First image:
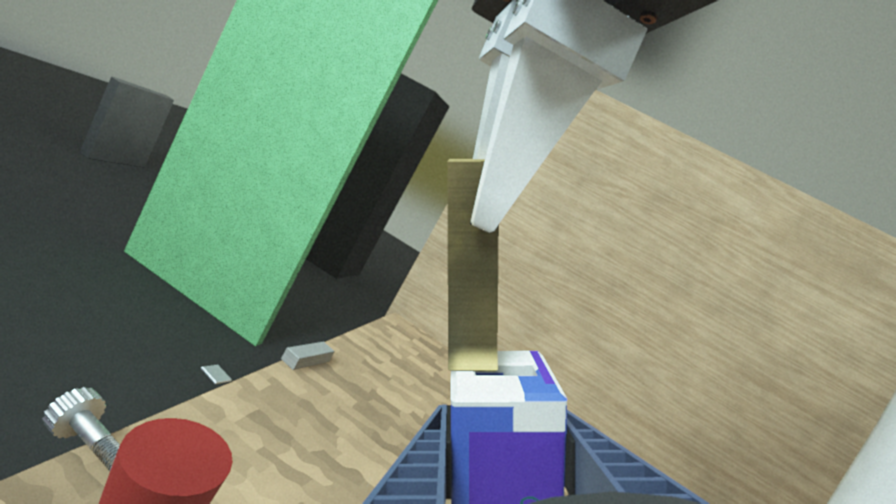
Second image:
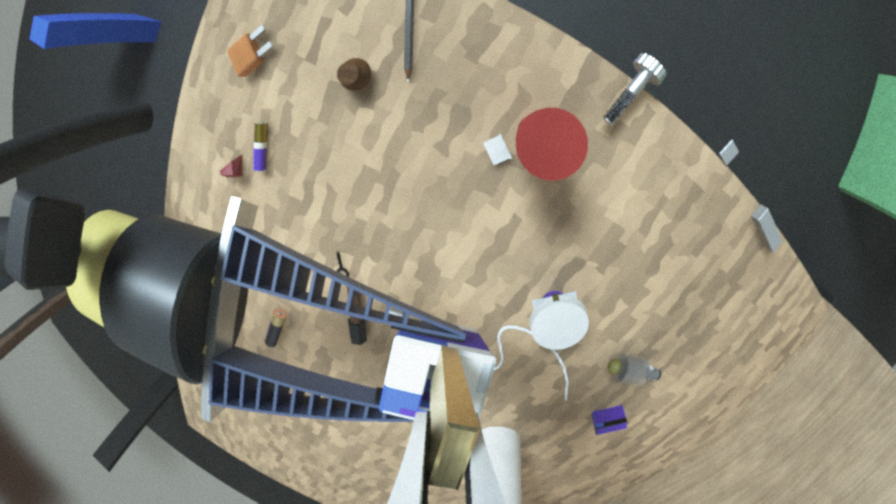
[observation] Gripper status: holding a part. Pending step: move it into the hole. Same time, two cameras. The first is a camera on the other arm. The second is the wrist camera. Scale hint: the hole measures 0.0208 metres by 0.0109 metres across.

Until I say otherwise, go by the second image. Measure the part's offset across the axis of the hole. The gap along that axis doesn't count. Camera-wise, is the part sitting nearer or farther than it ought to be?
nearer
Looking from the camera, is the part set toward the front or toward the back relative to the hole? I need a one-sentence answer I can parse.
It is set toward the front.
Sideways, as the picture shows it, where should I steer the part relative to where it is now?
Further left
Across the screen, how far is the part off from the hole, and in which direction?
3.3 mm to the right
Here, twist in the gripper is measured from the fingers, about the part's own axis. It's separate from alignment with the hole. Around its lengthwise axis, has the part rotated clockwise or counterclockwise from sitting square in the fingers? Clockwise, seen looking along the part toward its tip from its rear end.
Clockwise
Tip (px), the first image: [472, 368]
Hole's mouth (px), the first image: [505, 369]
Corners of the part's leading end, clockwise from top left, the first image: [450, 365], [493, 365], [494, 371], [450, 371]
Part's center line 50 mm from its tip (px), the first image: [472, 222]
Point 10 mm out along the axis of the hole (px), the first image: [505, 340]
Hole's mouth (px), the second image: [437, 390]
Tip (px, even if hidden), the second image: [444, 365]
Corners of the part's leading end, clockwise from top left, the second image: [442, 346], [455, 349], [445, 383], [433, 381]
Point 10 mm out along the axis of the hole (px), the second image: [437, 399]
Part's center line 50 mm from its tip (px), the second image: [449, 418]
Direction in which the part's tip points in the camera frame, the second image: [-0.03, 0.05, 1.00]
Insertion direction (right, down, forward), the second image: [-0.03, 0.05, 1.00]
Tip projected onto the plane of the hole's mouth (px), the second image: [444, 365]
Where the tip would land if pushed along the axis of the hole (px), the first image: [472, 368]
